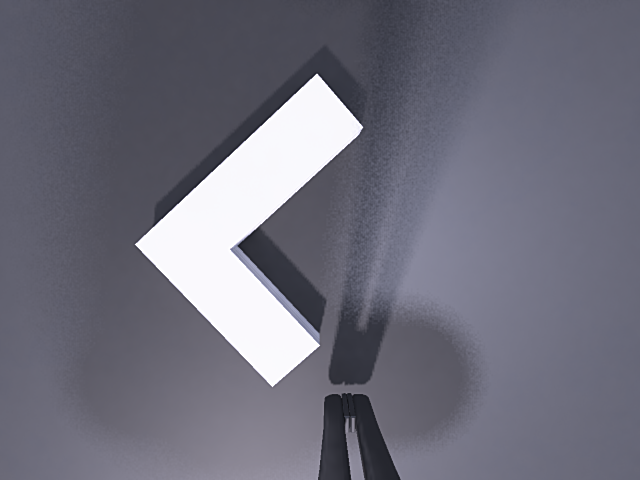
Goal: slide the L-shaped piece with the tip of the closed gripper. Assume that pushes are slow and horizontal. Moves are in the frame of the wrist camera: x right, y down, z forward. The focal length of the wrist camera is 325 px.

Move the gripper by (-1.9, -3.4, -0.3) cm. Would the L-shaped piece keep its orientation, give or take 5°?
Yes.

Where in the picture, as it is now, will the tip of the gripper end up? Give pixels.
(294, 309)

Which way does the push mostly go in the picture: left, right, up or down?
up

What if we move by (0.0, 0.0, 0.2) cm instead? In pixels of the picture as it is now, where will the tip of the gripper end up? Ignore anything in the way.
(344, 397)

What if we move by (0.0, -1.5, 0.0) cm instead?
(346, 360)
